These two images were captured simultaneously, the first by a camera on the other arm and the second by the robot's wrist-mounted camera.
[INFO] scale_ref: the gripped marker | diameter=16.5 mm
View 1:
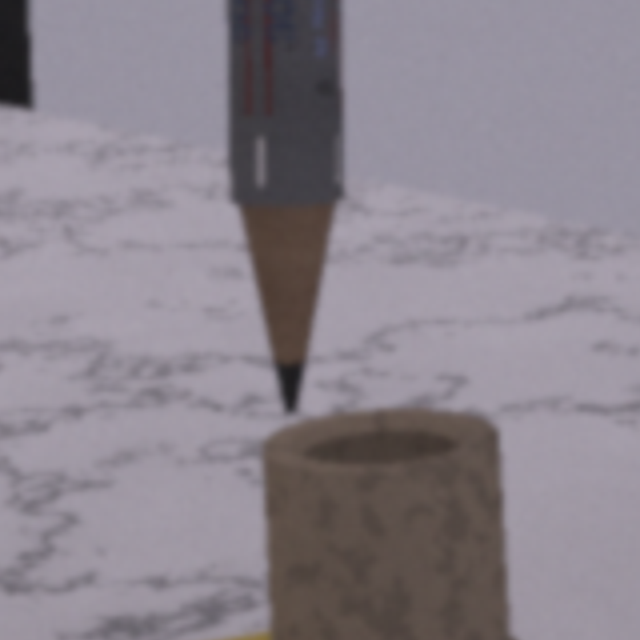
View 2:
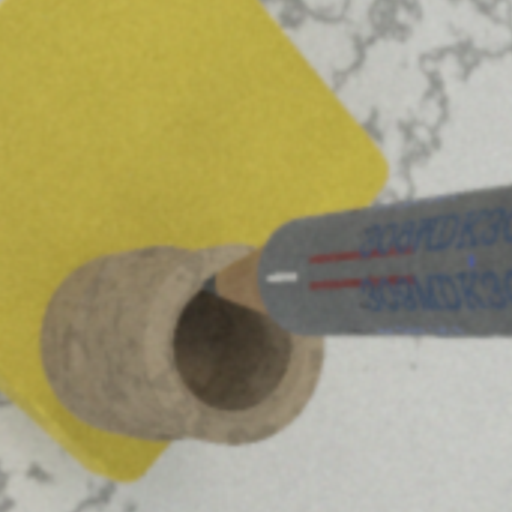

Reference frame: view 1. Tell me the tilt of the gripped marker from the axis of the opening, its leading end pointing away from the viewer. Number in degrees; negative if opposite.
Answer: -3

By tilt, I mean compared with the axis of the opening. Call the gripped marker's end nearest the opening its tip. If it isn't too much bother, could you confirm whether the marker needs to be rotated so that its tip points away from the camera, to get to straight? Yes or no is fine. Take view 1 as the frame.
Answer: Yes

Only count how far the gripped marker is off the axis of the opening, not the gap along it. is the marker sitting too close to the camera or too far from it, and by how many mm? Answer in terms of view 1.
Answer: too close to the camera, 2.7 mm

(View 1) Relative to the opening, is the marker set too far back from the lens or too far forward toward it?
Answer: Too far forward toward the lens, 2.7 mm.

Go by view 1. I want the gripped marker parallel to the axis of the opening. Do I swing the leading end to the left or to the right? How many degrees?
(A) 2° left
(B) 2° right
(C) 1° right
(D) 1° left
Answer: B

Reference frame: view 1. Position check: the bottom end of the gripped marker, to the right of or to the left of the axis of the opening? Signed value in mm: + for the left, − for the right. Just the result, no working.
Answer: 12.6

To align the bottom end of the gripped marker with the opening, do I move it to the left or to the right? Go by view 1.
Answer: right
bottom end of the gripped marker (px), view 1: [290, 413]
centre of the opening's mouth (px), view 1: [380, 438]
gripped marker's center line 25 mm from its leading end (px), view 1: [287, 233]
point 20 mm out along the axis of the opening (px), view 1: [373, 296]
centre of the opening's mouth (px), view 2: [238, 345]
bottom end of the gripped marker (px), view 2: [206, 284]
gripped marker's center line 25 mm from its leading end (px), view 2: [290, 278]
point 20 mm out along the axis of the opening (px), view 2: [297, 346]
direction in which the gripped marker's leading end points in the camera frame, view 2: [-0.51, -0.03, 0.86]
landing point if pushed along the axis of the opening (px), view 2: [193, 285]
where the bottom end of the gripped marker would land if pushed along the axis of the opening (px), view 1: [292, 449]

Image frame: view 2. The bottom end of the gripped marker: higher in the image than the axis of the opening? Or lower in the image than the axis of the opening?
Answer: higher

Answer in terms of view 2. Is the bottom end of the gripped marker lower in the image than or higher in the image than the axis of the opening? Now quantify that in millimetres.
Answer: 10.1 mm higher

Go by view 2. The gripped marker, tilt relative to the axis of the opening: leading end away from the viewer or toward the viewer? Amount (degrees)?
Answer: 3° toward

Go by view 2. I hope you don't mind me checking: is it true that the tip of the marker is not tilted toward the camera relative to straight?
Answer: No
